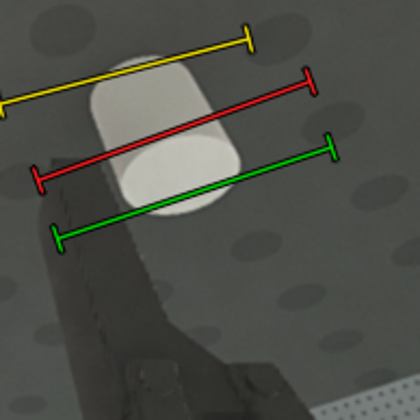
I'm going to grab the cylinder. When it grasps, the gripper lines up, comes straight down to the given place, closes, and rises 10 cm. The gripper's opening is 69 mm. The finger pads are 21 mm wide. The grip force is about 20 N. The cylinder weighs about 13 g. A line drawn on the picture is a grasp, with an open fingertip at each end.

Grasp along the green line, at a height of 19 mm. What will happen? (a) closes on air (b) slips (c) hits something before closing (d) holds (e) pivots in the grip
b
